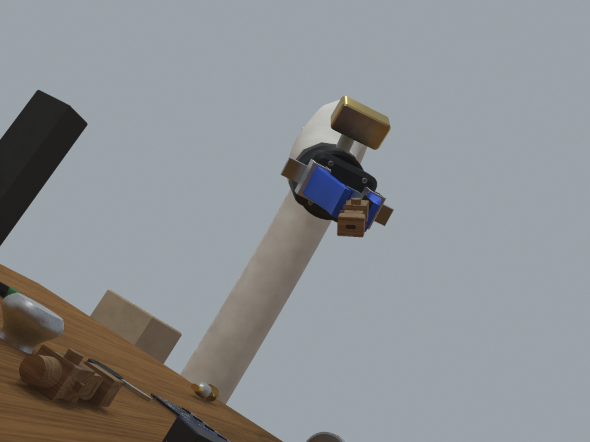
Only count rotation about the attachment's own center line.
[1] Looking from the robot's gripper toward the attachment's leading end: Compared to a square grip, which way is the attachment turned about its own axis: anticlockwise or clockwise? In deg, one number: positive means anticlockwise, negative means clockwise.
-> -27.2

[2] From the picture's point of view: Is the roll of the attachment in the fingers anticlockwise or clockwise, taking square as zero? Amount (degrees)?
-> 27.2 degrees anticlockwise

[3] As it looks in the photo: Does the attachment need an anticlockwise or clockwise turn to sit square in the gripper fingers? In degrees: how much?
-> 27.2 degrees clockwise

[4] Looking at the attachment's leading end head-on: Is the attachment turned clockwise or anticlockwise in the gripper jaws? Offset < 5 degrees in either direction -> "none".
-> Anticlockwise
